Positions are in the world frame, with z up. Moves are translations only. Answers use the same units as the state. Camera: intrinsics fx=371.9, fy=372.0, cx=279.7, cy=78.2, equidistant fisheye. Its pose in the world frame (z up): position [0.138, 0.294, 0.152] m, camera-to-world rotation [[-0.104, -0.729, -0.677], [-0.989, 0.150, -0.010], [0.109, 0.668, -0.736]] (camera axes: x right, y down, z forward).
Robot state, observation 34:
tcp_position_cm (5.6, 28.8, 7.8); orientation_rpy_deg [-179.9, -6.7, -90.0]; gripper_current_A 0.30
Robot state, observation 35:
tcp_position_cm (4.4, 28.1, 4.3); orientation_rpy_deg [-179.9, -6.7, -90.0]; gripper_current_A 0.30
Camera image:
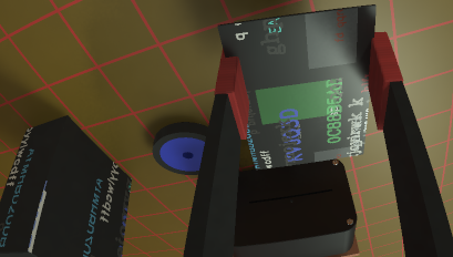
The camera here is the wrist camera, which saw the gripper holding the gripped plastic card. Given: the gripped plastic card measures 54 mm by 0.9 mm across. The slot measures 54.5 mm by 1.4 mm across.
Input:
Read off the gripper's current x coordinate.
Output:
4.4
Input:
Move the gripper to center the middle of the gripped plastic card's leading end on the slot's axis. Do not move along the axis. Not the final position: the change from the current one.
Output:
(0.0, 1.2, -1.5)
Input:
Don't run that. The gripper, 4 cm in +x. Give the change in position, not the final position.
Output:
(4.0, 0.0, 0.0)
